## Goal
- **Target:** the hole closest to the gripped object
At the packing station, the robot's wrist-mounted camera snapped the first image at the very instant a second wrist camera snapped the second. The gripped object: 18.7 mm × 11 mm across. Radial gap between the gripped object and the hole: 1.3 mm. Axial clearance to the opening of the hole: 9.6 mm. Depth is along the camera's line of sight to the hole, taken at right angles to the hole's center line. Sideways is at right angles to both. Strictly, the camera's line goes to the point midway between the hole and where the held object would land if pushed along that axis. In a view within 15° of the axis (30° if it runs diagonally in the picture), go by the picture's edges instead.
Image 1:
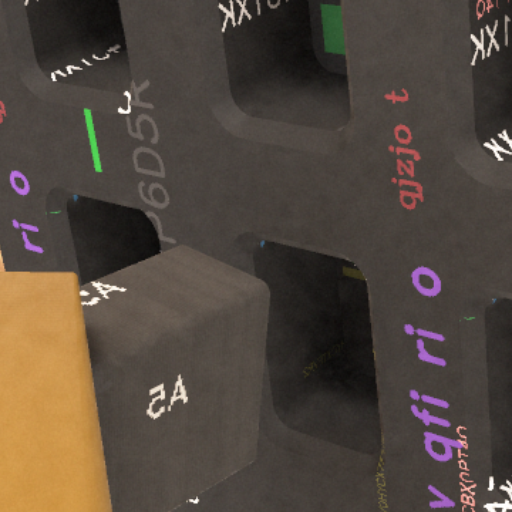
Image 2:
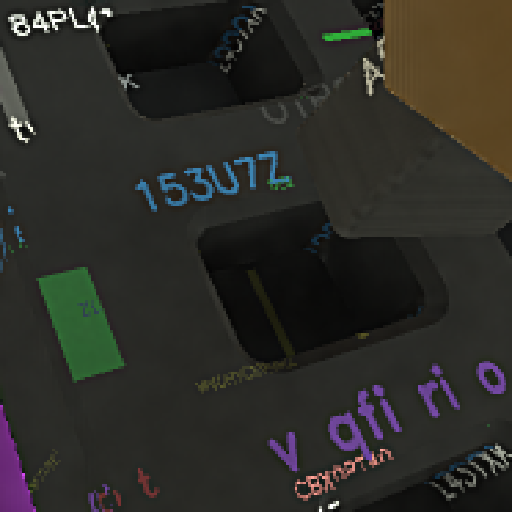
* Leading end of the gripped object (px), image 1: (218, 354)
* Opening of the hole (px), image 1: (307, 356)
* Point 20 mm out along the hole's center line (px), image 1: (166, 460)
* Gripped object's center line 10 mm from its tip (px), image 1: (139, 394)
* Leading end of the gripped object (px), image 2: (396, 182)
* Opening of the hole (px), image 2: (320, 264)
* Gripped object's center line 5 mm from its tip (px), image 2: (429, 152)
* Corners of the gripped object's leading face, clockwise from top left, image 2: (290, 128), (447, 134), (498, 235), (335, 239)
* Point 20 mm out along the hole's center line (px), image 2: (429, 151)
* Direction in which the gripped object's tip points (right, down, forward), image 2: [-0.39, 0.63, 0.67]
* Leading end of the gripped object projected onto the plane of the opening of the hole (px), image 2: (347, 233)
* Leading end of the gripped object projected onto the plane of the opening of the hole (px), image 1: (284, 309)

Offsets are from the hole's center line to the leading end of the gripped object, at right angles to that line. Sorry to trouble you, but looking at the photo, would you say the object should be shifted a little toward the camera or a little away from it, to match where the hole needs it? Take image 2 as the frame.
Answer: toward

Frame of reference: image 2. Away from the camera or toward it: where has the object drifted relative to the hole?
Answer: Away from it

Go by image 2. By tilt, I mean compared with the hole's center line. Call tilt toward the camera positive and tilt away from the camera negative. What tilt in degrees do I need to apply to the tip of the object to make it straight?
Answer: -7°

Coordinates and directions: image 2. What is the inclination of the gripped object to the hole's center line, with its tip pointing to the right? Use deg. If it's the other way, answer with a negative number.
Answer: -2

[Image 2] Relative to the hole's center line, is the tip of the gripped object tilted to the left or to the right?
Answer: Left

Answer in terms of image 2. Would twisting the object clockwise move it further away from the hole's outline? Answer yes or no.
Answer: Yes
